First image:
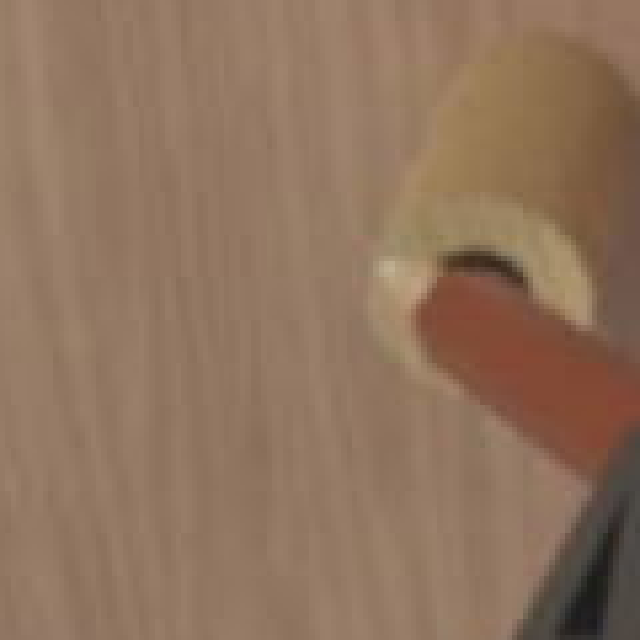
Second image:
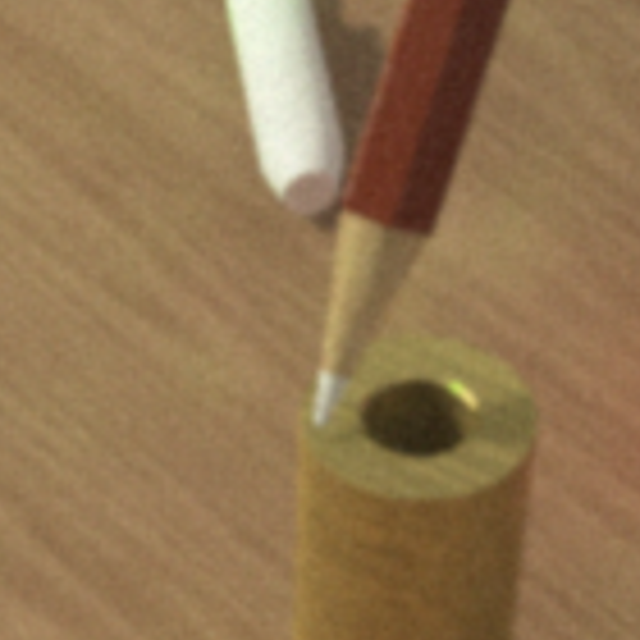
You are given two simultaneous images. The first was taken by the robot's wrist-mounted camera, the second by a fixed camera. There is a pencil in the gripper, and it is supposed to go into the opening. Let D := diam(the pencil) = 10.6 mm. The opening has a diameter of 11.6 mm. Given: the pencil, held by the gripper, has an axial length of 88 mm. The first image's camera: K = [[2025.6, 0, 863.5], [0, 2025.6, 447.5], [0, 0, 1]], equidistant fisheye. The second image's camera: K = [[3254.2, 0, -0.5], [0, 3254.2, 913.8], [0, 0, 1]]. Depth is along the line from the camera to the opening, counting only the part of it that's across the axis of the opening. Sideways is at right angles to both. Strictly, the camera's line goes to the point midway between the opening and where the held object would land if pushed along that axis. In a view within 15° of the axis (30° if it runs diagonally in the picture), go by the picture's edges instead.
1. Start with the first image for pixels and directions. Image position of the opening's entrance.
[478, 299]
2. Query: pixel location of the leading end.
[386, 265]
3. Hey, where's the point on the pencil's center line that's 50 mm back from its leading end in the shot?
[585, 403]
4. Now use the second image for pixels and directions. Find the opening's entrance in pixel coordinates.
[418, 416]
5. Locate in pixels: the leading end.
[320, 423]
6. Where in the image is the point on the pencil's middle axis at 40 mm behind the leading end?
[445, 36]
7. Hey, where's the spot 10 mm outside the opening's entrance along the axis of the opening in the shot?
[423, 342]
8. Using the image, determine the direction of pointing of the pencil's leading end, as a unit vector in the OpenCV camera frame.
[-0.27, 0.88, 0.38]
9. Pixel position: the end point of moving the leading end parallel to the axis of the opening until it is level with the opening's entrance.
[319, 433]
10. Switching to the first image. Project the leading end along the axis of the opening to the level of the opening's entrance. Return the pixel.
[388, 260]
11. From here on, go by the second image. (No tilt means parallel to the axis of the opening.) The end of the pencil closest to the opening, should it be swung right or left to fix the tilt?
It should be swung right.
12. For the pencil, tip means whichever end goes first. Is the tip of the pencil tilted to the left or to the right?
The tip is tilted to the left.
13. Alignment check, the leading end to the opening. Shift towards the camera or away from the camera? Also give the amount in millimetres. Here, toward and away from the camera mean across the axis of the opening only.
away, 3.1 mm
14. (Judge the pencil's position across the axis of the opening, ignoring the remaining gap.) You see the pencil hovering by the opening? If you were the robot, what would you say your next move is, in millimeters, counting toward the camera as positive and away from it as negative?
-3.1 mm
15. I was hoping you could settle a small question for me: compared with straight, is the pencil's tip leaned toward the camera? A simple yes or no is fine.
Yes
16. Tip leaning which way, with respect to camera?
Toward the camera.
